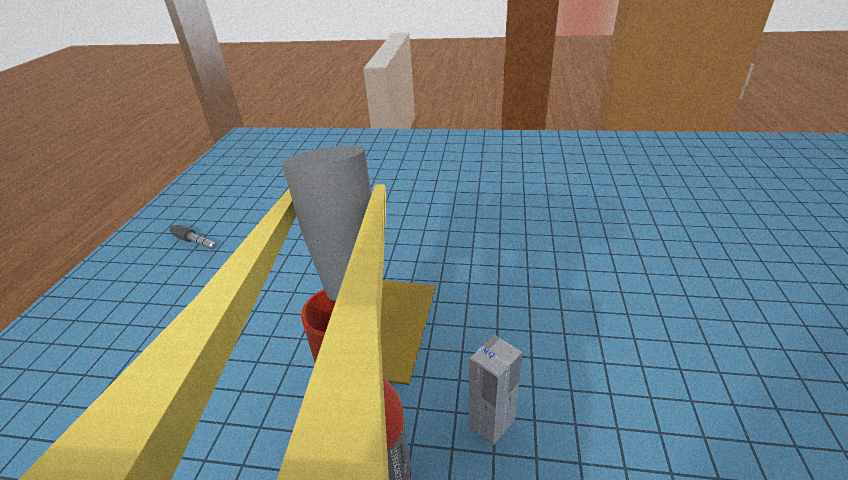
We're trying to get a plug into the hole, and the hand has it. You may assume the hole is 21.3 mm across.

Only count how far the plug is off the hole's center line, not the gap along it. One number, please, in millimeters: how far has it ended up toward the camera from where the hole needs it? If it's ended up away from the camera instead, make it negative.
+10 mm
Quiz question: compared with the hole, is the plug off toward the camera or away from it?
Toward it
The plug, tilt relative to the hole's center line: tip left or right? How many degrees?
Right, 1°
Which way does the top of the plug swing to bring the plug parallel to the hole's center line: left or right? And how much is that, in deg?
Right, 1°
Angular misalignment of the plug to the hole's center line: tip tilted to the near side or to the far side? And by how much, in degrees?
Near side, 15°
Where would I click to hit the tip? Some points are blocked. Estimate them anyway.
[352, 287]
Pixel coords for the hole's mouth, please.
[336, 308]
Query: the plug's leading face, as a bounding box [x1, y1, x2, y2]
[326, 274, 379, 301]
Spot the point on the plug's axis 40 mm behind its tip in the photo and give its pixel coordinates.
[323, 156]
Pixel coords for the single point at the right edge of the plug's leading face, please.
[378, 281]
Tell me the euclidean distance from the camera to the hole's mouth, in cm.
16.0 cm
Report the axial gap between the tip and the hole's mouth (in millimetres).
17 mm
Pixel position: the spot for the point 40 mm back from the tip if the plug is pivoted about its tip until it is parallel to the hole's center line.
[329, 168]
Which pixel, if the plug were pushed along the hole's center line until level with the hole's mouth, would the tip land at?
[360, 325]
